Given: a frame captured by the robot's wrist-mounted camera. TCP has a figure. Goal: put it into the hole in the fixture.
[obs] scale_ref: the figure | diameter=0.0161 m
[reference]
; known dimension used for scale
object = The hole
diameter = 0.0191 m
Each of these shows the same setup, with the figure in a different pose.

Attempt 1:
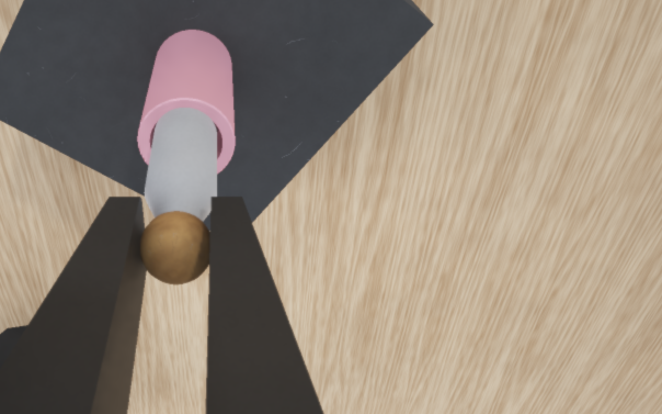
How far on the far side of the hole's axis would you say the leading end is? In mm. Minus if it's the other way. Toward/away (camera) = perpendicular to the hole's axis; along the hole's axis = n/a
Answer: -3
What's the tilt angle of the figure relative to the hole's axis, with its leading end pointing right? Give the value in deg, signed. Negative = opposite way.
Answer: -0.5
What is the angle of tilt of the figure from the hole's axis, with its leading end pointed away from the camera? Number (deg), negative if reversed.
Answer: -1.2

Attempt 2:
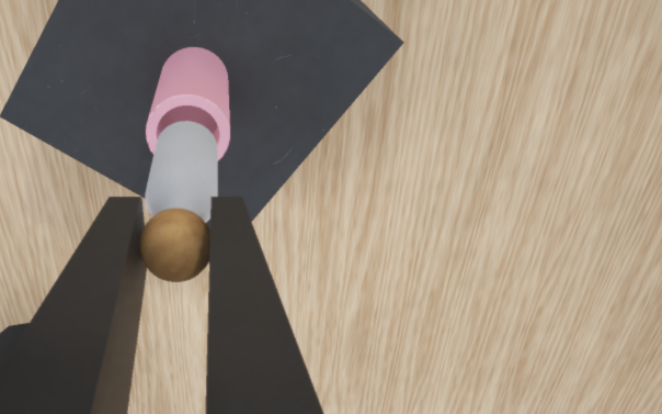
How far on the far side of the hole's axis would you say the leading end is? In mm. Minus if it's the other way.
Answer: -6
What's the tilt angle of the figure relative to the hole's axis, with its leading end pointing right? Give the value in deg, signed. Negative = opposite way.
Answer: -0.2
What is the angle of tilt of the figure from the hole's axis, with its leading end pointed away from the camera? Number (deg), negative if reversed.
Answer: 0.0

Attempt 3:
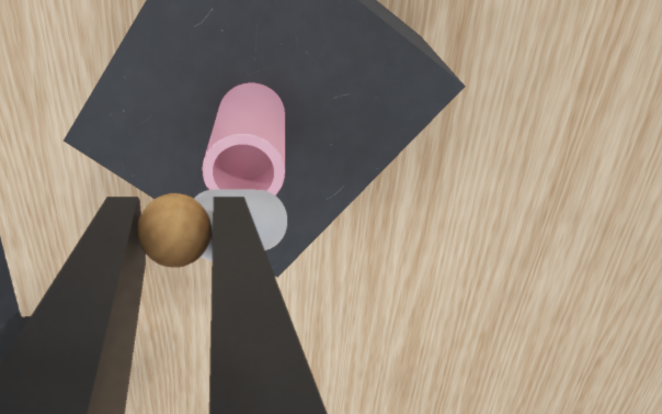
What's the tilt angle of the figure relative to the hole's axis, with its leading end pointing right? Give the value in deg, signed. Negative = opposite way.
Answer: 23.1
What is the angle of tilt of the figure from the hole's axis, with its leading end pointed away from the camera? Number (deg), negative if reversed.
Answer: 25.9

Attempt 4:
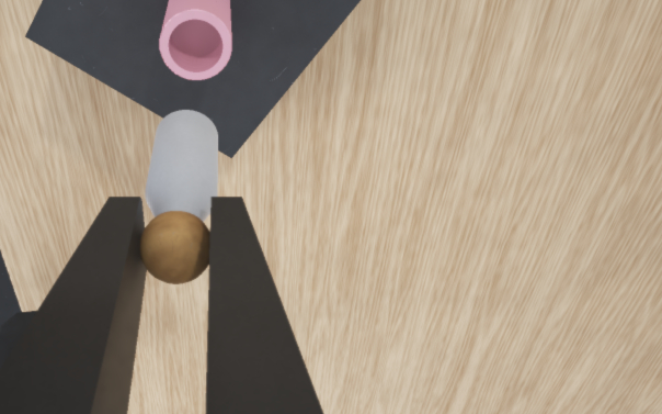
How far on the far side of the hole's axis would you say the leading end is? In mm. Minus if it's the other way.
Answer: 0
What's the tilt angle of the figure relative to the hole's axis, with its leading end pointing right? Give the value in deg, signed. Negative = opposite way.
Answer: 0.0
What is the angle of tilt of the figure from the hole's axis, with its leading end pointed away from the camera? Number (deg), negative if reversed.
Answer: 0.0

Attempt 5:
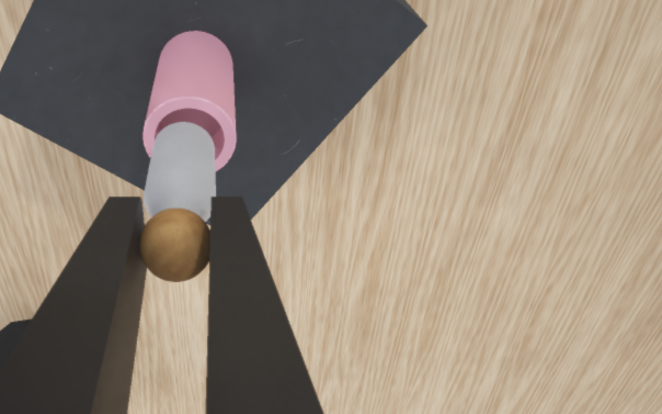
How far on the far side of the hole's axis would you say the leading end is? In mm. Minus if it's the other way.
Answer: -1
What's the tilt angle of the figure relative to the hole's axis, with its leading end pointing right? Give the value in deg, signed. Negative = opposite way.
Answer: -0.5
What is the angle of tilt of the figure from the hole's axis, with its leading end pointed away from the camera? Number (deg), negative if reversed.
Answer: 5.8

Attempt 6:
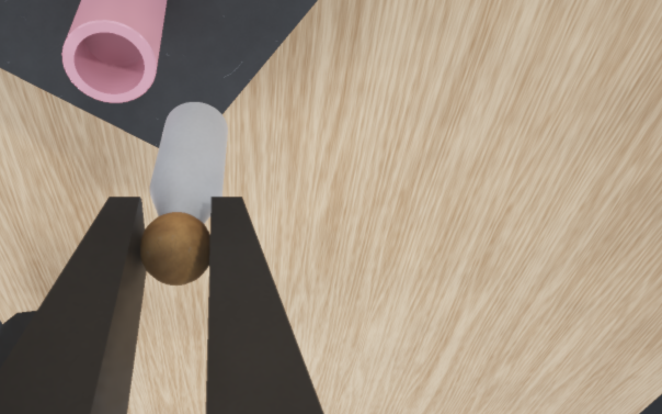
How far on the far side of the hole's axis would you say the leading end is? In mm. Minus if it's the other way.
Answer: 1
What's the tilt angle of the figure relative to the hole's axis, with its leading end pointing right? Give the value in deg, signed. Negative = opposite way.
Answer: 4.2
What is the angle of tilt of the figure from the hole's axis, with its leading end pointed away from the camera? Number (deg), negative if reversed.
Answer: 3.7

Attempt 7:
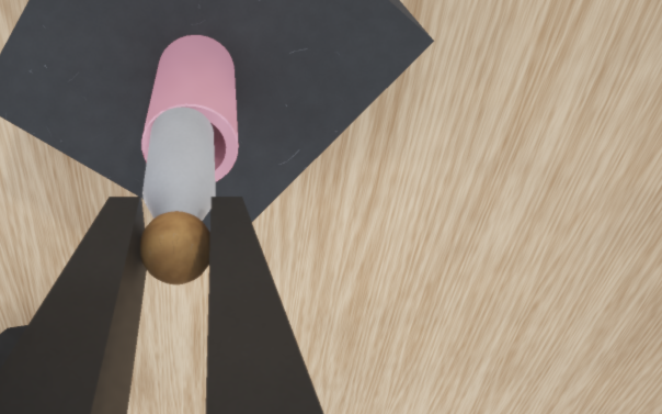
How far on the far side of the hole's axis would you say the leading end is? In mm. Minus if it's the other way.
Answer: -4
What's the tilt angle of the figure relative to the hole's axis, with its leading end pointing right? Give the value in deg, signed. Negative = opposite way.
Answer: -1.7
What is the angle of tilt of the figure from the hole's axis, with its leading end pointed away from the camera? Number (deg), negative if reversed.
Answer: -1.2

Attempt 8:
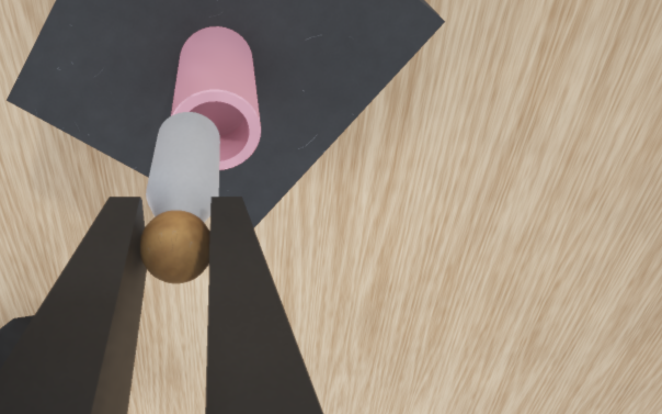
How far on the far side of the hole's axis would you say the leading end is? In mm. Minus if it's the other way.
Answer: -3
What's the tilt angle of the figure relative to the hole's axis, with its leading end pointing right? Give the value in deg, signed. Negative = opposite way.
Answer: 0.7
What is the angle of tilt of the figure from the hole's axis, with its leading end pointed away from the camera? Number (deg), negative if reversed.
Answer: 0.9
